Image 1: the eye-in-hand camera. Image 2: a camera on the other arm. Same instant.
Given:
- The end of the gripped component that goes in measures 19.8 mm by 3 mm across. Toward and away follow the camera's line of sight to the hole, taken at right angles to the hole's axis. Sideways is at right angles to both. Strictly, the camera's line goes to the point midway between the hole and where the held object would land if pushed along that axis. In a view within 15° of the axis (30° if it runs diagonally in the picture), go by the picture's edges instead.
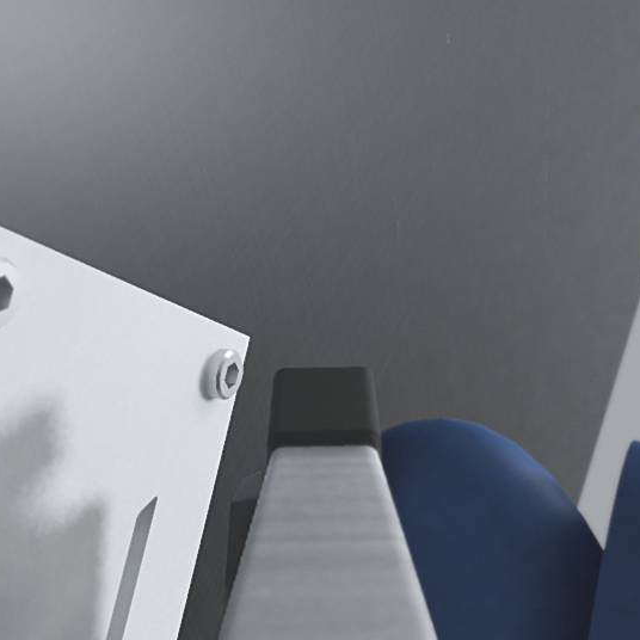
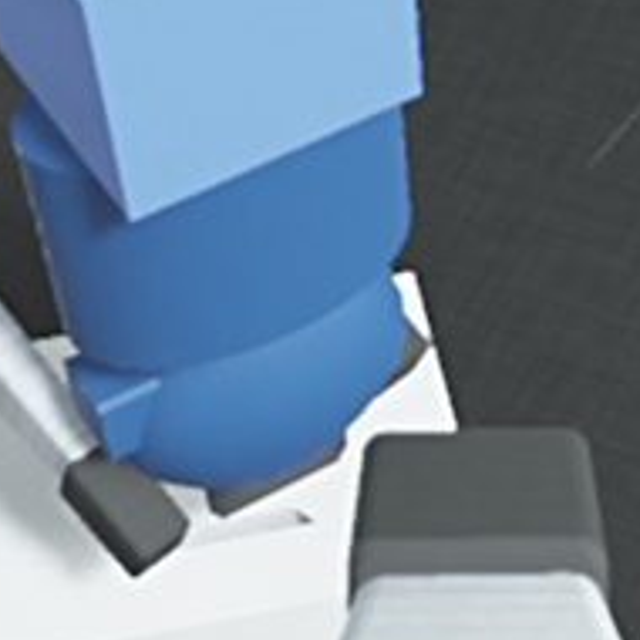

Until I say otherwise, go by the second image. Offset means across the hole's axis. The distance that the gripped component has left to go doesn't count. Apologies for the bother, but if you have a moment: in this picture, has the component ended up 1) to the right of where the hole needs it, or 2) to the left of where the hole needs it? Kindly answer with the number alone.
1
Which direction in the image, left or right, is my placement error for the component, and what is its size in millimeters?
Right, 6 mm
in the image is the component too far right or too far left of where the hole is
too far right
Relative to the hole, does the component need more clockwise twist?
Yes.
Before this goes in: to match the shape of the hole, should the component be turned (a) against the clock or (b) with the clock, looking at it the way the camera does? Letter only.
b
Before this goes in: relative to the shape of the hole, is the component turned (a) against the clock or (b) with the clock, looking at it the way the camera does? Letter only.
a
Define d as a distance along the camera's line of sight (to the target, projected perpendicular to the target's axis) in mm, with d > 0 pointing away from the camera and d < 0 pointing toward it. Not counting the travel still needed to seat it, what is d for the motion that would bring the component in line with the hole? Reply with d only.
2
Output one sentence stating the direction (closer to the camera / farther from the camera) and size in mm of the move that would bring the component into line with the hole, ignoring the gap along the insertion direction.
Move it 2 mm farther from the camera.
